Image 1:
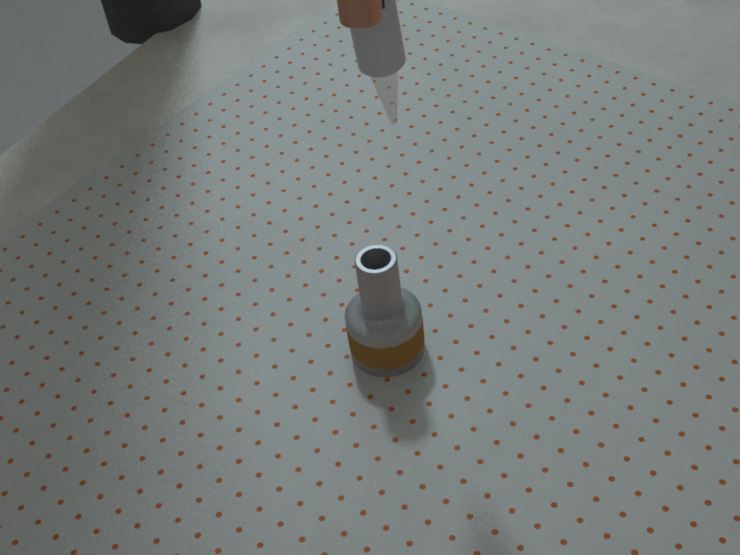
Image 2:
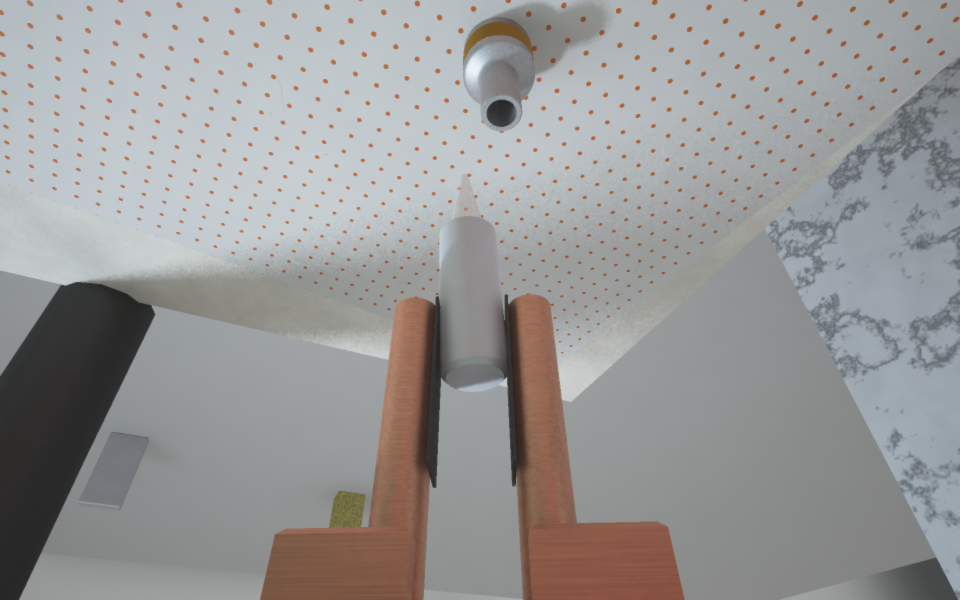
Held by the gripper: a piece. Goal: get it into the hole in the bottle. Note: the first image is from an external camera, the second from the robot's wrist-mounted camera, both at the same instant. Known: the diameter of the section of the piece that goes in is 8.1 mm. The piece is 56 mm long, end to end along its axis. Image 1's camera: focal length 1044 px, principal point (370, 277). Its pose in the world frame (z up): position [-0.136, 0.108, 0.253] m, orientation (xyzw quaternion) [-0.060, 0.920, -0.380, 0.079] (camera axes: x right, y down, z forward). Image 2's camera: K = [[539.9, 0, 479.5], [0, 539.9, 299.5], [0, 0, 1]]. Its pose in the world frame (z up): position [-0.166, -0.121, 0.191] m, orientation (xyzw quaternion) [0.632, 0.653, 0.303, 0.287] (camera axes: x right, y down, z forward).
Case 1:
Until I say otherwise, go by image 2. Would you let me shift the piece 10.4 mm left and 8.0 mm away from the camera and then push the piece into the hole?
Not yet. That move goes the wrong way. Tilt the piece's rear end 2.3° left and 3.9° towards the camera, pivoting on its tip. Shift the piece 10.4 mm right and 8.0 mm away from the camera. Then slide it straight in.
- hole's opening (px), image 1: (375, 258)
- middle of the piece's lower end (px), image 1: (393, 122)
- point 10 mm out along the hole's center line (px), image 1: (372, 233)
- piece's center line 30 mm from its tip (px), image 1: (375, 30)
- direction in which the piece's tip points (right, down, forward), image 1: [0.17, 0.68, 0.71]
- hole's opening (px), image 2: (501, 113)
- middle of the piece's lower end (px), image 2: (464, 176)
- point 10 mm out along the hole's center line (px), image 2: (502, 131)
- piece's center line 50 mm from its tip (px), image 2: (473, 351)
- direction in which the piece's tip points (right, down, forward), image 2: [-0.05, -0.80, 0.60]
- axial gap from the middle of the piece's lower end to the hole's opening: 41.8 mm
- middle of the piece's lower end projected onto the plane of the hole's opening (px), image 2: (466, 89)
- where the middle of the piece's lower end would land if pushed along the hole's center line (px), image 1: (405, 234)
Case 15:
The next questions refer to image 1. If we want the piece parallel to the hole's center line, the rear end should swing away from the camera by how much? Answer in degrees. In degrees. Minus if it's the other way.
1.6
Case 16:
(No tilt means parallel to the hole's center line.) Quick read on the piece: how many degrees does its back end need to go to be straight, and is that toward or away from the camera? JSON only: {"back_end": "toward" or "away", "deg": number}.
{"back_end": "away", "deg": 1.6}
